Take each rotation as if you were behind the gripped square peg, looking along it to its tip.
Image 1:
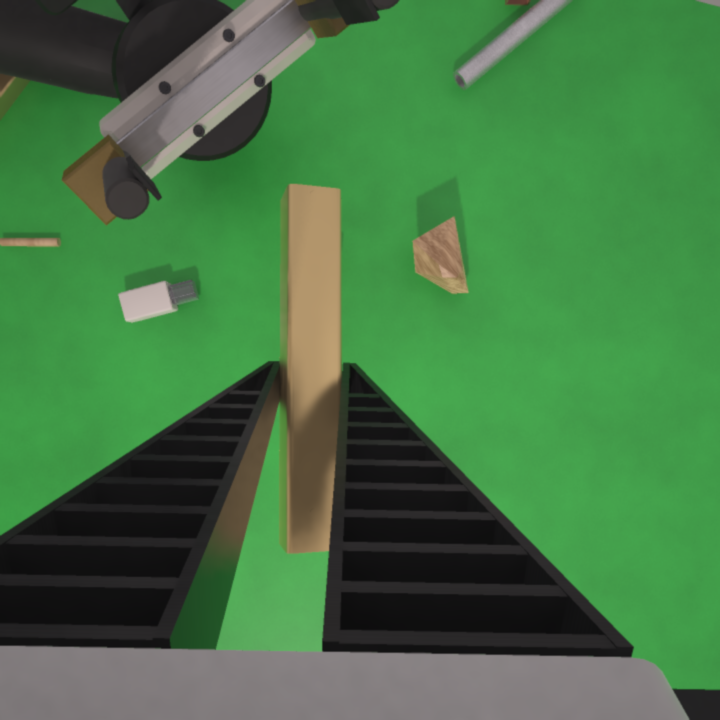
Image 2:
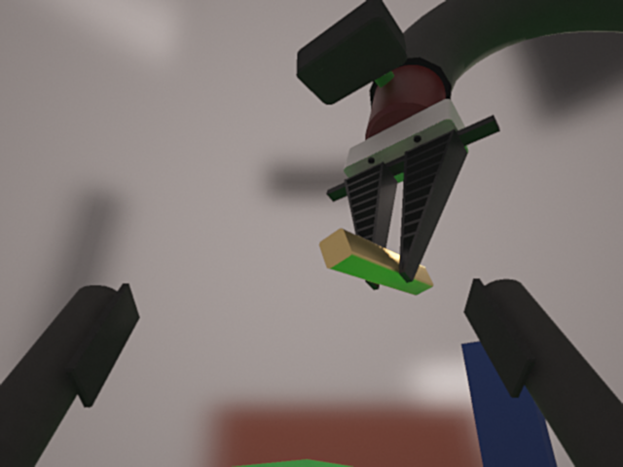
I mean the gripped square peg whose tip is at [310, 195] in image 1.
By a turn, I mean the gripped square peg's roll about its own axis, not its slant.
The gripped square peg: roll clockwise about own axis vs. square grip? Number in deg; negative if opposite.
16
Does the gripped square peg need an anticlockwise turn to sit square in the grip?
Yes
